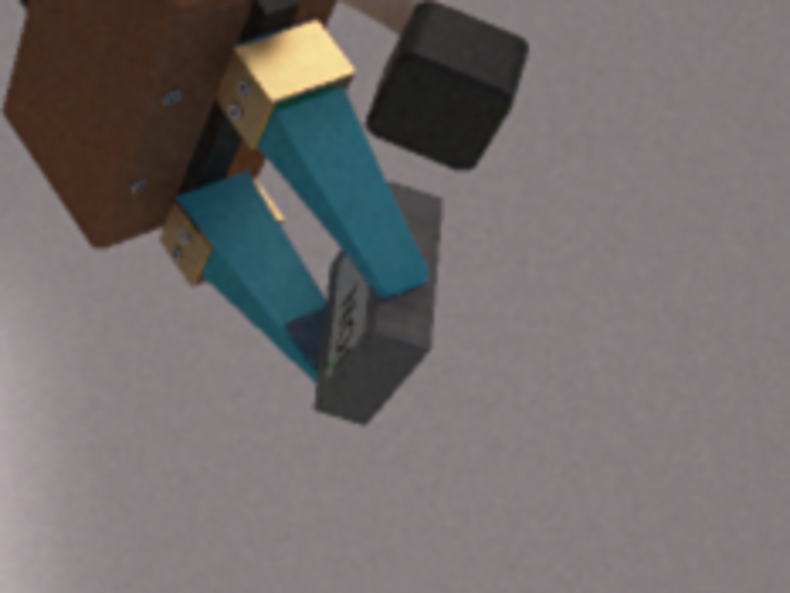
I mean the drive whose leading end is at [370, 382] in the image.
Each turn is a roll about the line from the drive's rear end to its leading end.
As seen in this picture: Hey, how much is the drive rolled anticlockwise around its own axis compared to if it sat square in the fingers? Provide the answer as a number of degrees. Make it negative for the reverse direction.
-5
